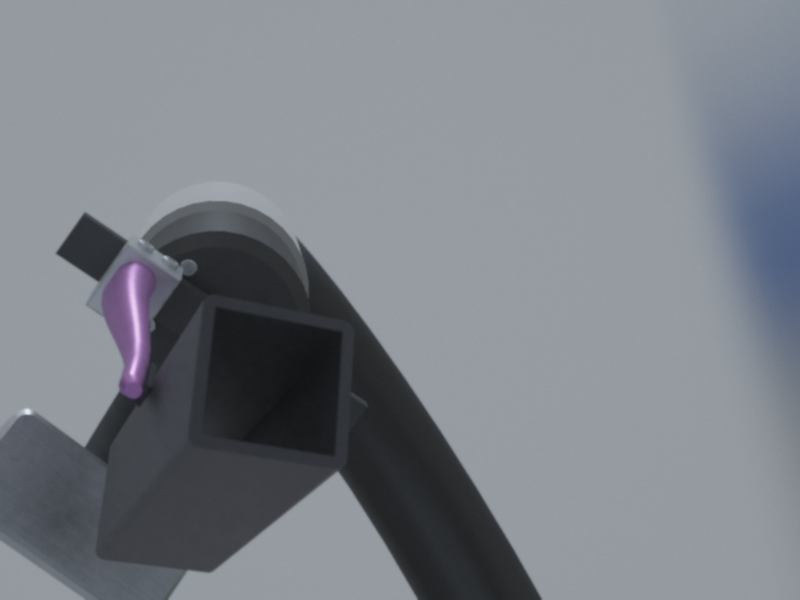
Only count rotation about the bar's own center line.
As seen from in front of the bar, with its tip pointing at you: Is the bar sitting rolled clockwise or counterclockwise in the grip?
Counterclockwise
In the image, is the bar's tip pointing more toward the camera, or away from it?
Toward
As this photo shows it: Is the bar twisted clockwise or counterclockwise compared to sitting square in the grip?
Counterclockwise
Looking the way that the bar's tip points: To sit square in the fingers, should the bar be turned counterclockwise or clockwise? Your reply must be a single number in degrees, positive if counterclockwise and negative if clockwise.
22
